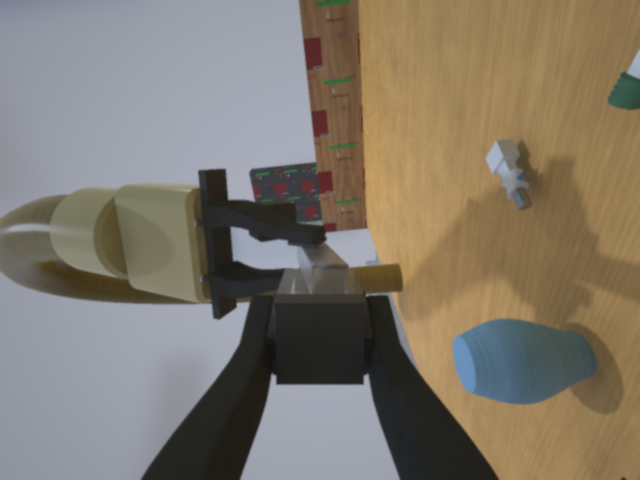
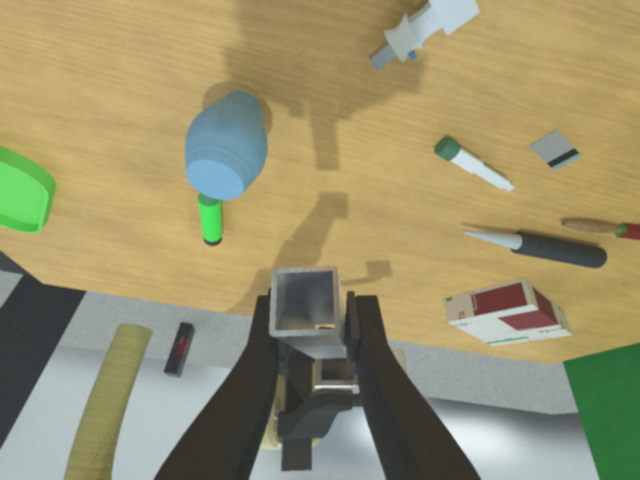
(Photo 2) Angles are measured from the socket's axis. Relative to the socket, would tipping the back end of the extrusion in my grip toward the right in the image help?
Yes
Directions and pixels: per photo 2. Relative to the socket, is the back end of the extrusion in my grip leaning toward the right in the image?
No
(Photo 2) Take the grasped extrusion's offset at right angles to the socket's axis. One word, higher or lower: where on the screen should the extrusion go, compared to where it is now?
lower
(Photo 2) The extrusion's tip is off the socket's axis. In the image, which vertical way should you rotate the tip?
Down
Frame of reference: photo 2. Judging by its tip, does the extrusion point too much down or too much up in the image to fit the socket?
up
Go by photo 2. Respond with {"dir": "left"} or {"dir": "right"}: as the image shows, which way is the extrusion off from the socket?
{"dir": "left"}
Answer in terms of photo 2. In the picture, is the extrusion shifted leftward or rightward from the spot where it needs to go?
It's shifted leftward.
